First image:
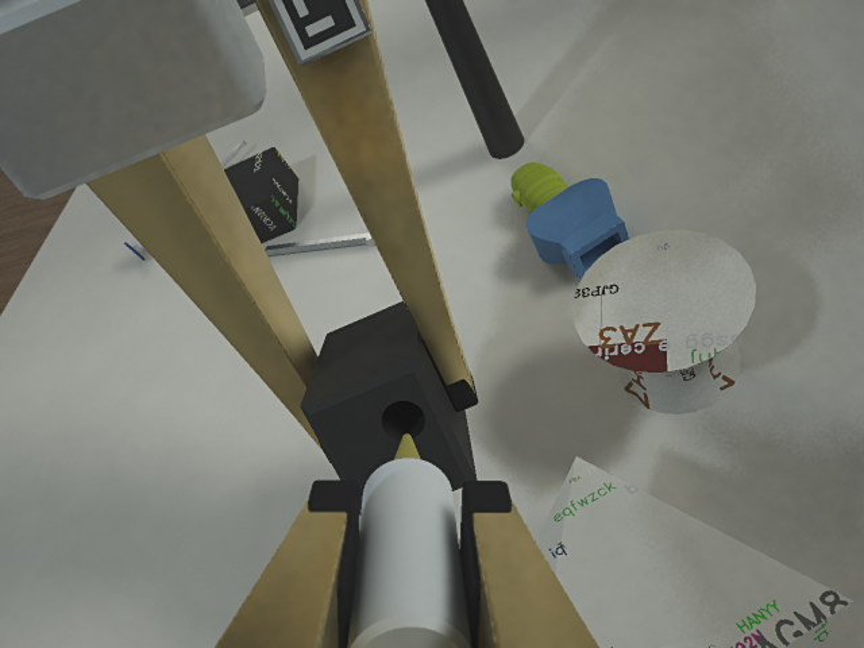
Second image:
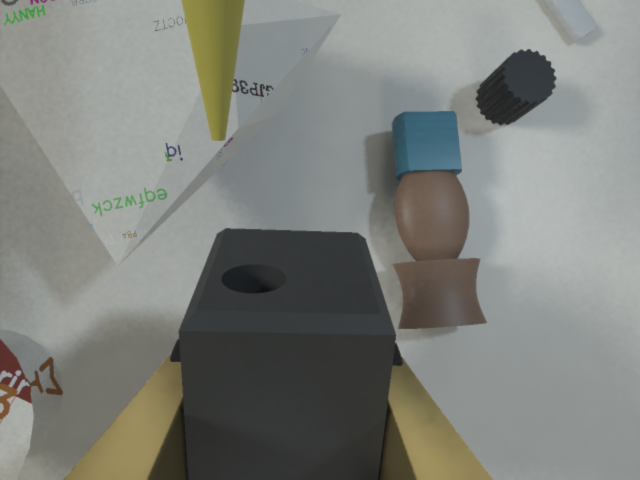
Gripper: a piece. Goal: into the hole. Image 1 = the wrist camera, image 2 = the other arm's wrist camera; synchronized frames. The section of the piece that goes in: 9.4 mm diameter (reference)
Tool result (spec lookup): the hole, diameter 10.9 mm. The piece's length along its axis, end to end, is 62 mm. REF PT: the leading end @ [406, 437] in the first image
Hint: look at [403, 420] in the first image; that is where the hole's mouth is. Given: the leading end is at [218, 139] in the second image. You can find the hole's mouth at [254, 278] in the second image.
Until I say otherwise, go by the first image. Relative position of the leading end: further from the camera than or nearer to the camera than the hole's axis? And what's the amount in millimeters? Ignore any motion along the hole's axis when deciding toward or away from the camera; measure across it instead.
Nearer, 8.1 mm

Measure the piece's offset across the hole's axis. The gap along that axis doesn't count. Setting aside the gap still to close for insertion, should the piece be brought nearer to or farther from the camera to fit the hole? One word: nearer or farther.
farther

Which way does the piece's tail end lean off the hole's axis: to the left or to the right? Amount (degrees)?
Right, 1 degree
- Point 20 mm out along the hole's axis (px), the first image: [402, 460]
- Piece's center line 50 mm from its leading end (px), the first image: [409, 602]
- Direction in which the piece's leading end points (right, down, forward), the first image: [-0.05, -0.32, 0.95]
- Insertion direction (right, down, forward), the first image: [-0.03, -0.32, 0.95]
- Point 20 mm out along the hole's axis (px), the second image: [254, 162]
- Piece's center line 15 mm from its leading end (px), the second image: [213, 20]
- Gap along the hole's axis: 24.7 mm
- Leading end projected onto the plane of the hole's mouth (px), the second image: [222, 297]
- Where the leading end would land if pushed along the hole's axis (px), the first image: [407, 390]

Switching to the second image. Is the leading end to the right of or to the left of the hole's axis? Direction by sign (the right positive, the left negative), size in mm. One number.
-5.1
